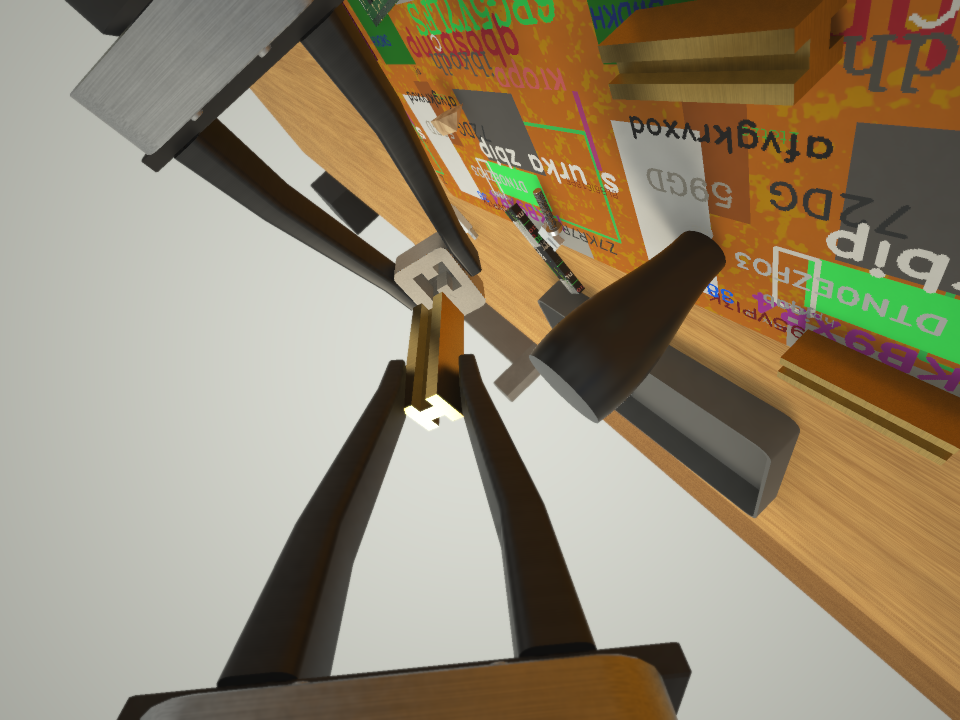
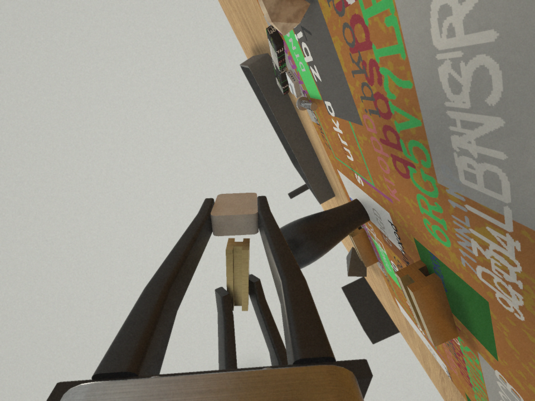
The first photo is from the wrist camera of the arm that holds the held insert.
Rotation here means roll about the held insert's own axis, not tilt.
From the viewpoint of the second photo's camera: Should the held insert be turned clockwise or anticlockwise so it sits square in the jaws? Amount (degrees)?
anticlockwise, 31°
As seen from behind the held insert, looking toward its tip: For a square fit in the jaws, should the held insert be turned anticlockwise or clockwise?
clockwise
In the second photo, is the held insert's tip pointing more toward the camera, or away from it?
toward
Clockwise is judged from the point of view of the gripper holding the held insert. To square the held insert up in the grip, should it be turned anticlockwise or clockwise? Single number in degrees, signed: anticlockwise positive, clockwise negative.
-31
